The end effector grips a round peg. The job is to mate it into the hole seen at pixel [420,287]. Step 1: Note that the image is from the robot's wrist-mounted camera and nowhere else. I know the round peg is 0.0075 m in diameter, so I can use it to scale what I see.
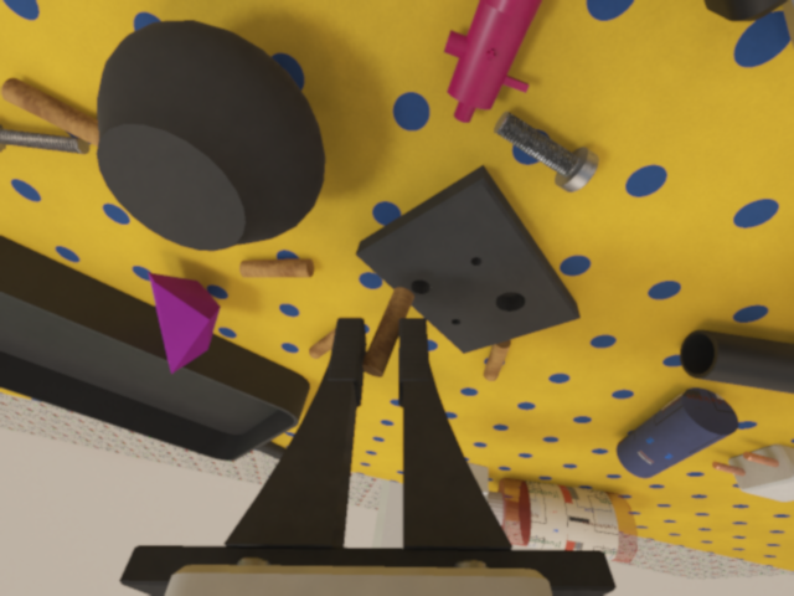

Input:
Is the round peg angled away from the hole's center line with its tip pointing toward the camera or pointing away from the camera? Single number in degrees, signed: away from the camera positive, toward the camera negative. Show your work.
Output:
If it were straight, the round peg would be seen about 48° from end-on
It's seen about 58° from end-on
Its back end leans 58 - 48 = 10° away from the camera, so its tip points toward the camera
=> -10
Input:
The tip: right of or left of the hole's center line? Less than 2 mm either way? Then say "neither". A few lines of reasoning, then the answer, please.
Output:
Tip at (403, 294), hole at (420, 287)
Gap along the axis ≈ 11.8 mm
Pushed straight in, it lands at (408, 270)
Its miss has a component of 14.8 px left
Scale that way ≈ 2.68 px/mm
Offset = 14.8 / 2.68 = 5.5 mm
=> Left
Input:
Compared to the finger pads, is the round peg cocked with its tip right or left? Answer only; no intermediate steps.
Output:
Right
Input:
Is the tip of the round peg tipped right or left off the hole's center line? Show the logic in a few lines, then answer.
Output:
Tip at (403, 294)
20 mm back along its center line: (383, 343)
If it were straight, that would be at (395, 341)
The difference has a component of 11.9 px left
At about 3.2 px/mm, that's 11.9 / 3.2 = 3.7 mm
Its back end leans asin(3.7 / 20) = 11° that way, so its tip points right
=> Right
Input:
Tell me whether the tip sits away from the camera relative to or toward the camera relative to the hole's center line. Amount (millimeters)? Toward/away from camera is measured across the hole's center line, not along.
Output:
Toward, 7.6 mm
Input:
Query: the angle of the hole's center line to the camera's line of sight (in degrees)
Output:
47°
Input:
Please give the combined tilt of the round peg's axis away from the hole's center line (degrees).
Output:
14°
